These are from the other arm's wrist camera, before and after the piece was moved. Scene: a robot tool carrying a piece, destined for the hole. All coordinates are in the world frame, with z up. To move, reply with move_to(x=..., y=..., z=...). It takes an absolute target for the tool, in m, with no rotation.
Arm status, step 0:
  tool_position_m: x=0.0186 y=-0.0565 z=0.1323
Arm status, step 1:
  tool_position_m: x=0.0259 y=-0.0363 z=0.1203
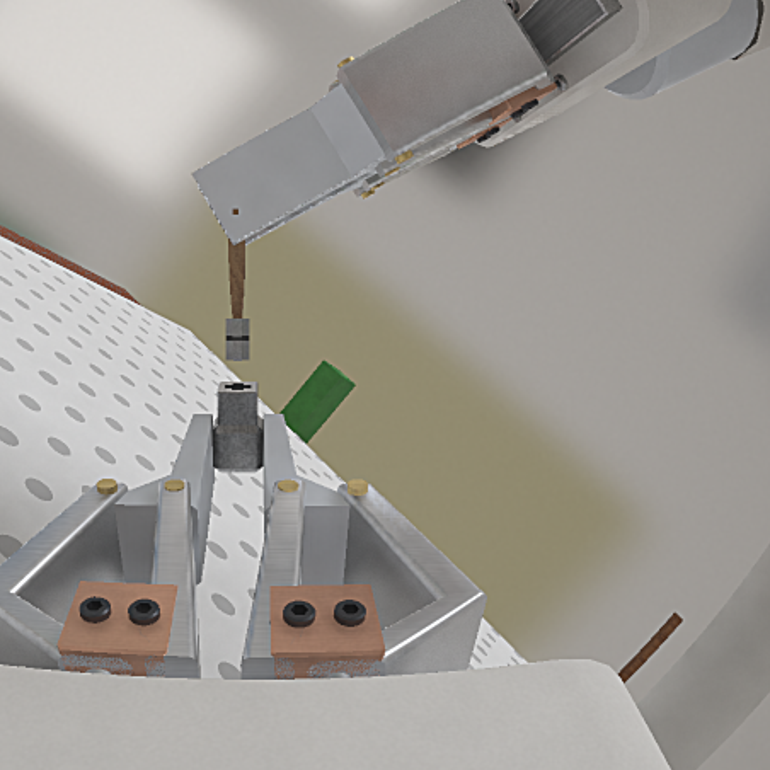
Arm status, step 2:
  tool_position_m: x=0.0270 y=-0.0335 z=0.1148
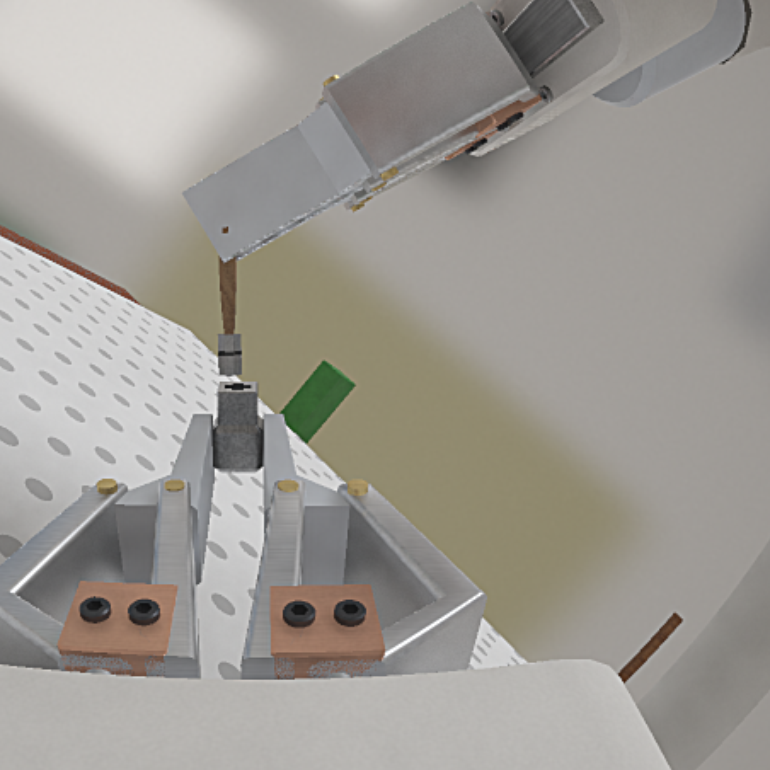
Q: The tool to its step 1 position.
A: move_to(x=0.0259, y=-0.0363, z=0.1203)
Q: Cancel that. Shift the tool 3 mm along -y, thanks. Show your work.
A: Now at x=0.0270 y=-0.0335 z=0.1148
Move by x=0.0000 y=-0.0030 z=0.0000
x: 0.0270 + 0.0000 = 0.0270
y: -0.0335 - 0.0030 = -0.0365
z: 0.1148 + 0.0000 = 0.1148
Answer: move_to(x=0.0270, y=-0.0365, z=0.1148)
